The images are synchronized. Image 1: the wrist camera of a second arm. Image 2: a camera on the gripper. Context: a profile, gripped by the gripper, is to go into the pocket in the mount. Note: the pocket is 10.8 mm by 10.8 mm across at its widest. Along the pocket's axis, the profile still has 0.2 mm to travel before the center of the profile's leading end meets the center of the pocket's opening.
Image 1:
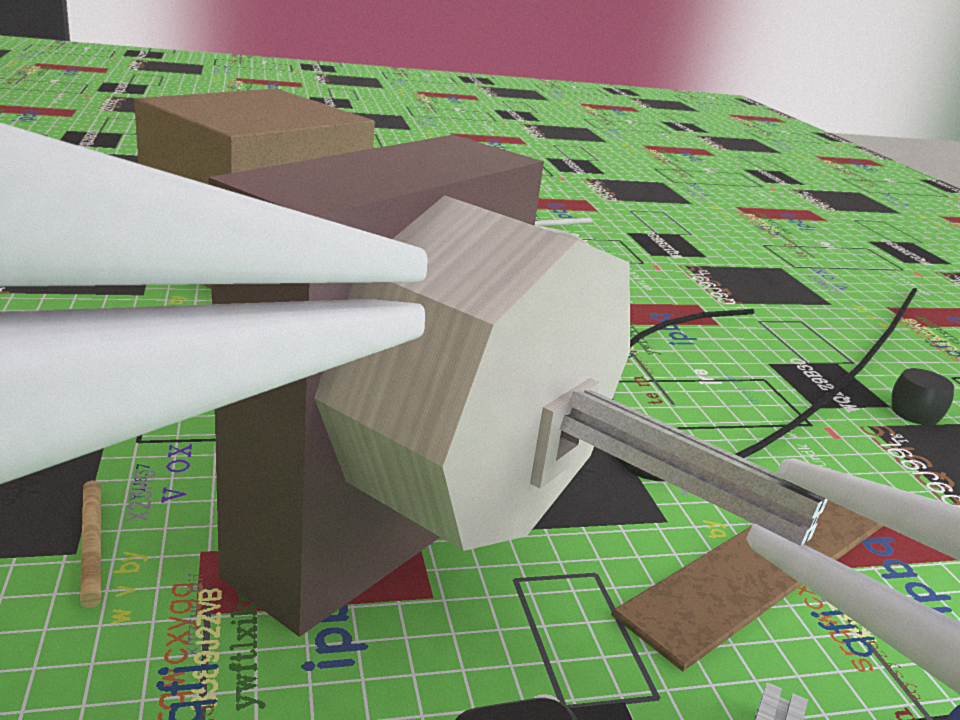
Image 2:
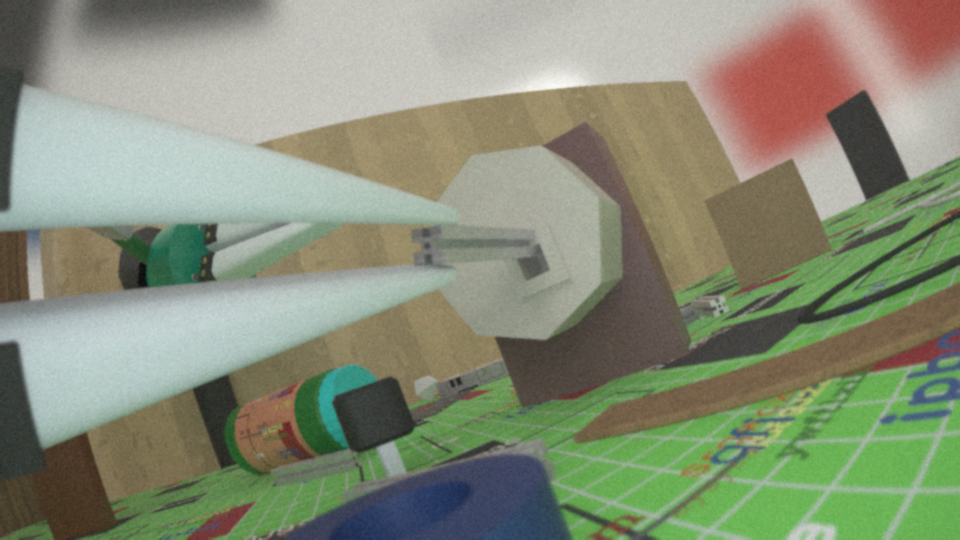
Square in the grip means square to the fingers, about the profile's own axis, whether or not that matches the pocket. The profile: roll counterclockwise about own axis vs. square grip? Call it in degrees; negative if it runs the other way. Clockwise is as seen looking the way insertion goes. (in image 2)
+10
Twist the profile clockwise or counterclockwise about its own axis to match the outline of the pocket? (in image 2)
Counterclockwise
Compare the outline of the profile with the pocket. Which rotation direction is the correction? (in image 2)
Counterclockwise
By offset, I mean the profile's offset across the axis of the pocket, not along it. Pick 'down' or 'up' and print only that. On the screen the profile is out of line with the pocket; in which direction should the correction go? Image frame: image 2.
down
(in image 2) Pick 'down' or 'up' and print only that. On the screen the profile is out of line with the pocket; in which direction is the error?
up
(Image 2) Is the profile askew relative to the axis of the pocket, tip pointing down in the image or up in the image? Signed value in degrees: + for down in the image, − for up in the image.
-1
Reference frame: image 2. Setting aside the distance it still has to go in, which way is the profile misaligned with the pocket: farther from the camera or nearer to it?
Farther
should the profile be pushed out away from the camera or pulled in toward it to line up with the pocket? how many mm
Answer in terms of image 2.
pulled in toward the camera, 3 mm
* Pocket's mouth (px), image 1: [570, 434]
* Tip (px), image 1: [575, 409]
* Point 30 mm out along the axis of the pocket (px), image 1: [679, 486]
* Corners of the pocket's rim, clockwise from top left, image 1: [562, 423], [585, 408], [578, 445], [555, 461]
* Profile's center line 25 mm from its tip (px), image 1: [666, 451]
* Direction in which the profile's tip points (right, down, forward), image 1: [-0.78, -0.36, 0.50]
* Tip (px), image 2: [523, 244]
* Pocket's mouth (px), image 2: [532, 262]
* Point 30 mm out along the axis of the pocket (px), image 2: [494, 265]
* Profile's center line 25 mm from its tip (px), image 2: [491, 244]
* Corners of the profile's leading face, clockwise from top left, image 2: [510, 232], [534, 229], [537, 256], [513, 258]
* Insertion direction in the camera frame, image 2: [0.49, -0.06, 0.87]
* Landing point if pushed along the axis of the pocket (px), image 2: [524, 244]
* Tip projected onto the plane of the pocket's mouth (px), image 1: [574, 408]
